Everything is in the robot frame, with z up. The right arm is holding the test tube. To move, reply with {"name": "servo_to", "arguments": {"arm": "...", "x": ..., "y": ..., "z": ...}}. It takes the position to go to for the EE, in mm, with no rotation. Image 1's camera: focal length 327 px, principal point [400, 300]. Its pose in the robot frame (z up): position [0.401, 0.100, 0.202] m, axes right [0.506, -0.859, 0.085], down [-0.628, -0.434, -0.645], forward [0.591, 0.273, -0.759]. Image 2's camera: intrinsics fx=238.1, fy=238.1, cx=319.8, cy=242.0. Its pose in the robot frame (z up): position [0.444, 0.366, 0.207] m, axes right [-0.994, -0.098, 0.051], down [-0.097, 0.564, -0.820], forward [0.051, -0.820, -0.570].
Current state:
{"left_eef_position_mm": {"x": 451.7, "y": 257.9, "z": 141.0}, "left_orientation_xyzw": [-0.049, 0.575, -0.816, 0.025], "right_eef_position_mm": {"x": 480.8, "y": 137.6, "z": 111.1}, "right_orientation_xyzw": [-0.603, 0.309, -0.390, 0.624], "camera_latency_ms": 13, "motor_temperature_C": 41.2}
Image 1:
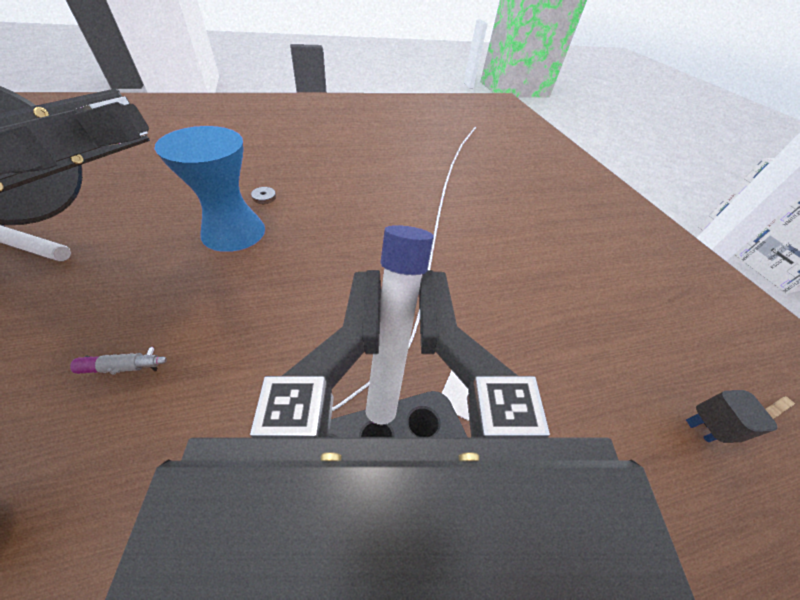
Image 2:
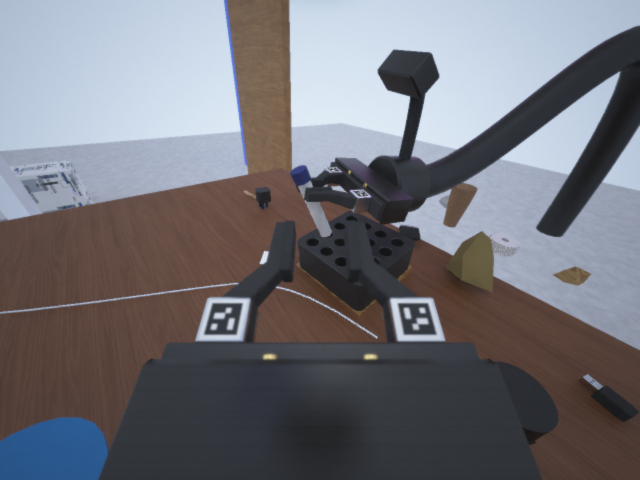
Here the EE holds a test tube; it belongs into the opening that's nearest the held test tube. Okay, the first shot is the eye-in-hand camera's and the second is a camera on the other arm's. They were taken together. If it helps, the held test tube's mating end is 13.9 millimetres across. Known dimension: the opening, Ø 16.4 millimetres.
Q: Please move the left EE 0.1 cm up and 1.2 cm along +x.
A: {"name": "servo_to", "arguments": {"arm": "left", "x": 463.7, "y": 257.9, "z": 142.0}}
